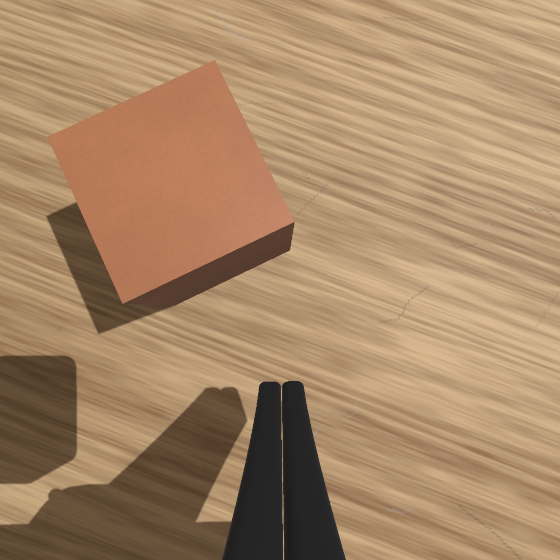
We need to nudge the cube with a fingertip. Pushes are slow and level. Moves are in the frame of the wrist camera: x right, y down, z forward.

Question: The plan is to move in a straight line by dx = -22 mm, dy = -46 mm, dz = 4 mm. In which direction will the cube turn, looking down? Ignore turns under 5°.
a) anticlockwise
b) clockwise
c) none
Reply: c

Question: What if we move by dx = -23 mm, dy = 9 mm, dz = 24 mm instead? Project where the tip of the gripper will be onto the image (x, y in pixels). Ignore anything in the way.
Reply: (213, 405)
